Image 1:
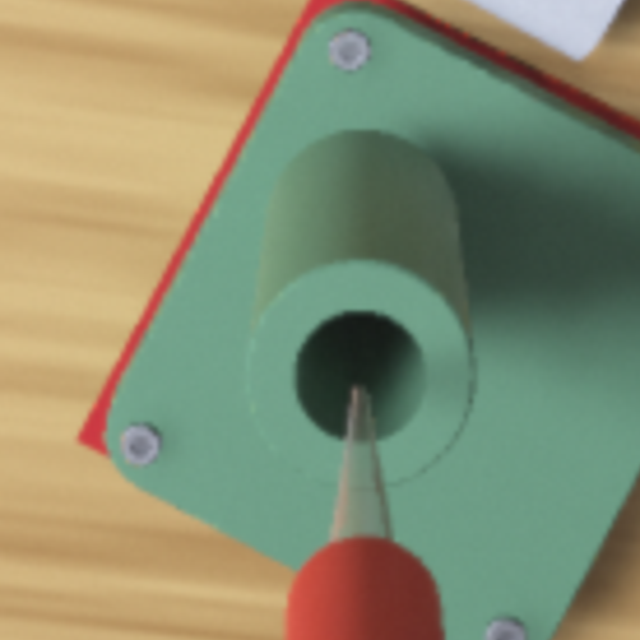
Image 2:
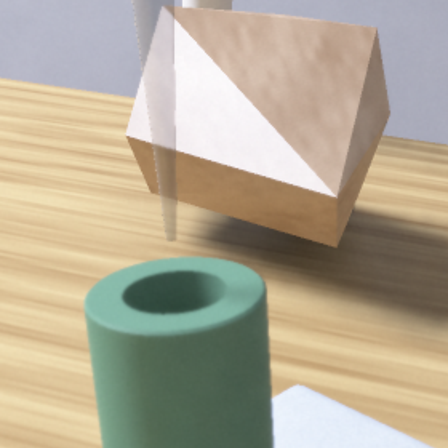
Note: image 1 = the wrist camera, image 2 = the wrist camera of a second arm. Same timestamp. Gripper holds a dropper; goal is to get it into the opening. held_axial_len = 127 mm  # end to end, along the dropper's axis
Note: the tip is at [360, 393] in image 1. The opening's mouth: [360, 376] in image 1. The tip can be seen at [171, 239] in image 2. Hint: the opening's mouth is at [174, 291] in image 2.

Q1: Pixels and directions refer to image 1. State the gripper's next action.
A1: It's lined up and straight, so push it straight in.
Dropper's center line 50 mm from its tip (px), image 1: [364, 611]
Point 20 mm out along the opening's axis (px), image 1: [359, 450]
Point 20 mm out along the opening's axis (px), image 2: [161, 143]
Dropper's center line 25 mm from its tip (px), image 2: [156, 41]
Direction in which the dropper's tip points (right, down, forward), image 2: [0.07, 0.84, 0.53]
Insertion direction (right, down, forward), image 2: [0.08, 0.84, 0.54]
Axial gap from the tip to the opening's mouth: 7 mm
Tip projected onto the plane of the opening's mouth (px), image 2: [176, 289]
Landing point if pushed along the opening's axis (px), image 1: [360, 368]
